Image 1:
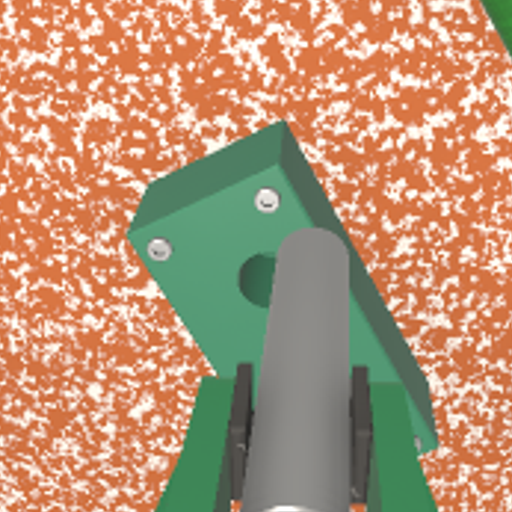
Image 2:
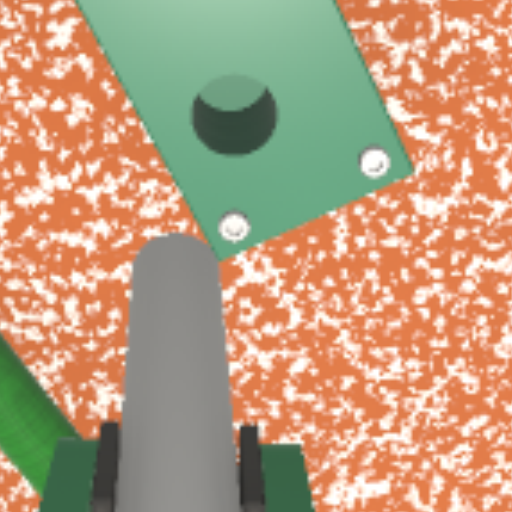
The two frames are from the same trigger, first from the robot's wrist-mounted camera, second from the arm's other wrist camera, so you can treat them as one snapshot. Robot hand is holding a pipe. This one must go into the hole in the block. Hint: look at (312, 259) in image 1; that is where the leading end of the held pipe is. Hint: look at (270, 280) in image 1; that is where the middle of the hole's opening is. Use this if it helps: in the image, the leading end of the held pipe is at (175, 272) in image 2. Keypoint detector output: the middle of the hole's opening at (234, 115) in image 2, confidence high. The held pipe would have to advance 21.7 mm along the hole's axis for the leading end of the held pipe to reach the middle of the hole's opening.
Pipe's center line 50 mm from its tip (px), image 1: (300, 437)
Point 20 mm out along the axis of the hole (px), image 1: (265, 332)
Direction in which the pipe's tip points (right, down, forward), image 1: [0.05, -0.34, 0.94]
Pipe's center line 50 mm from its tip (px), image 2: (177, 488)
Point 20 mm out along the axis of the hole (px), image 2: (239, 160)
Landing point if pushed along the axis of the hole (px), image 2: (178, 212)
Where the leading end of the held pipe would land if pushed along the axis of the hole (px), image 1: (313, 208)
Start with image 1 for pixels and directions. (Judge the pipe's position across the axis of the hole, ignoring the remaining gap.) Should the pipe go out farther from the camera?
Yes
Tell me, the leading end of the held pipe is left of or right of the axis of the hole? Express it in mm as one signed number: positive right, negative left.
+8
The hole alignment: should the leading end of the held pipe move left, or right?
Left
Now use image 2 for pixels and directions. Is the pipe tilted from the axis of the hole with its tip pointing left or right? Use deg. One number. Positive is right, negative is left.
-1
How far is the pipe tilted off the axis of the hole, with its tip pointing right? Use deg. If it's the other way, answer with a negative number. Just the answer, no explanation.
-1
